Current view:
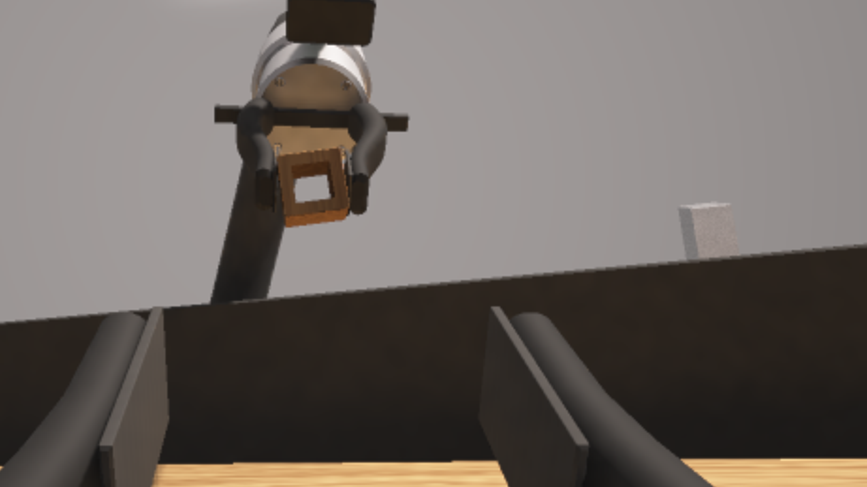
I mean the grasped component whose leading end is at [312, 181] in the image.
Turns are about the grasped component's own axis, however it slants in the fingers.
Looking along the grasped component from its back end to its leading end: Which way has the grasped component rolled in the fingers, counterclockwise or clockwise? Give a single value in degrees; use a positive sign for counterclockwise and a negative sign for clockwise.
-11
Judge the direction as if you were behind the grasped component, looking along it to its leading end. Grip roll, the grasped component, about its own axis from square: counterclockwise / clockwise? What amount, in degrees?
Clockwise, 11 degrees
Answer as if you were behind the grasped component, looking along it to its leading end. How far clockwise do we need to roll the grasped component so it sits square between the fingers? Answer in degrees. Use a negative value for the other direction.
-11
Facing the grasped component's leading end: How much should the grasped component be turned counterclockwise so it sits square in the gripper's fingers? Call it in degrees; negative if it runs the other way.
-11
